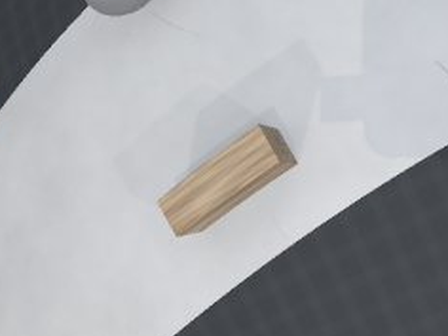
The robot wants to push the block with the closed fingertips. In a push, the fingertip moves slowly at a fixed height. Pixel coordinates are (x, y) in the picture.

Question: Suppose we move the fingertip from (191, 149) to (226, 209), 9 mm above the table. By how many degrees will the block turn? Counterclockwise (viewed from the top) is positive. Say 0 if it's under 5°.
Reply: 50
